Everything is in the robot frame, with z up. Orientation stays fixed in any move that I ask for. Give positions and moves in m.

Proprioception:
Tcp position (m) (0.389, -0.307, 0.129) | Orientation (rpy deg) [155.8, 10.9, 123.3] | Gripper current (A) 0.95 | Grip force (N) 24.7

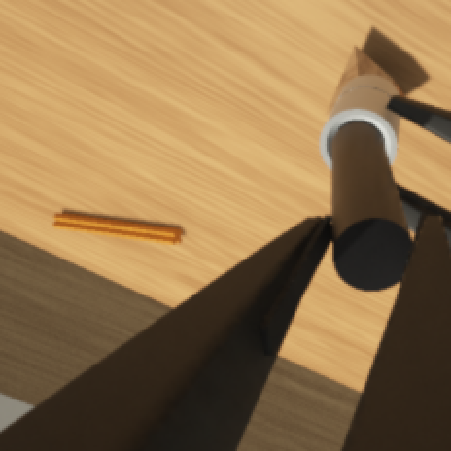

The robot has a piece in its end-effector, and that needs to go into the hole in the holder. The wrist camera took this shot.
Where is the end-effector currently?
(0.389, -0.307, 0.129)
